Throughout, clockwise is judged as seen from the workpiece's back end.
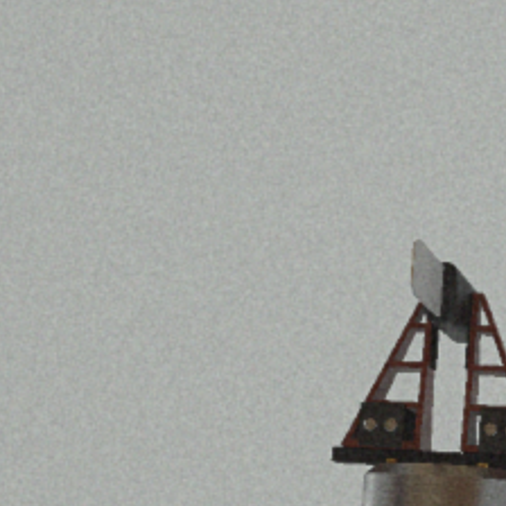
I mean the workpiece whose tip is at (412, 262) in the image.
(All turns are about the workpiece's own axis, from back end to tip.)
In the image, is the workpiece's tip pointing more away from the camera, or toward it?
Toward

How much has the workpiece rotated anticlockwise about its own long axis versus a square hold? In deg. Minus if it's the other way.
0
